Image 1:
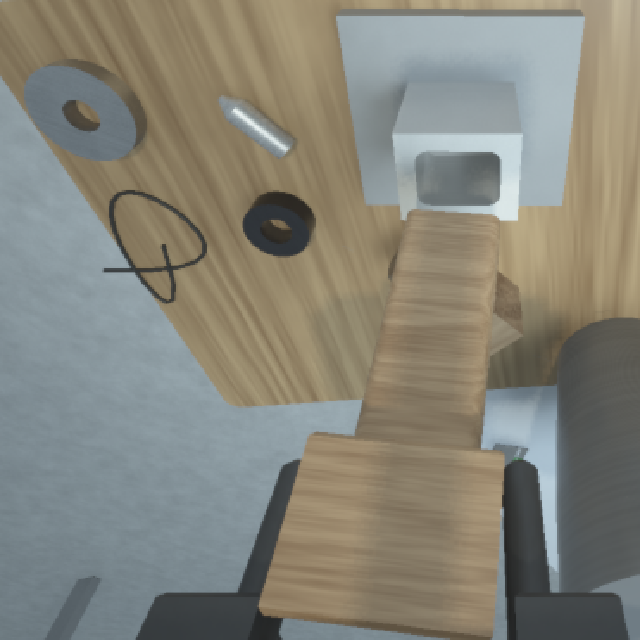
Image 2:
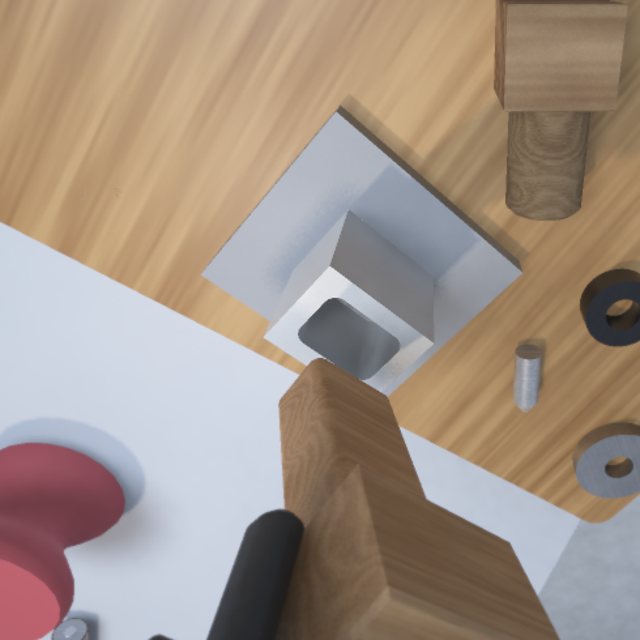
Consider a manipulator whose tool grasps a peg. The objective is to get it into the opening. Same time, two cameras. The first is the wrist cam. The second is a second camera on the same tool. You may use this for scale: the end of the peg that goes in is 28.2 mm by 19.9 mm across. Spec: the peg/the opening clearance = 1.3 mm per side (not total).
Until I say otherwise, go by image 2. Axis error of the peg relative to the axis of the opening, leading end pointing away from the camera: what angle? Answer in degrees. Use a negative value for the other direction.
12
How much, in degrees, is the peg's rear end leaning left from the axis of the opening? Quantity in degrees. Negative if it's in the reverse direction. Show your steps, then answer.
Leading end at [335, 403]
50 mm back along its center line: [361, 519]
If it were straight, that would be at [303, 550]
The difference has a component of 49.6 px right
At about 4.59 px/mm, that's 49.6 / 4.59 = 10.8 mm
Its rear end leans asin(10.8 / 50) = 12° that way, so its leading end points left
Answer: -12
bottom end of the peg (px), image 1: [454, 232]
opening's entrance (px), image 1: [458, 179]
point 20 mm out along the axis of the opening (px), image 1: [456, 210]
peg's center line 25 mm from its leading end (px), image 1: [443, 303]
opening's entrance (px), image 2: [349, 340]
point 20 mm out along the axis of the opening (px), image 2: [341, 376]
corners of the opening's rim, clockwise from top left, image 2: [333, 292], [405, 344], [364, 384], [292, 336]
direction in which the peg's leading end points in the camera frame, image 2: [-0.31, -0.34, 0.89]
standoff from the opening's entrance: 32.4 mm
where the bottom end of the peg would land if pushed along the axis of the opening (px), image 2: [348, 341]
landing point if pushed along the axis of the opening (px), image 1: [458, 178]
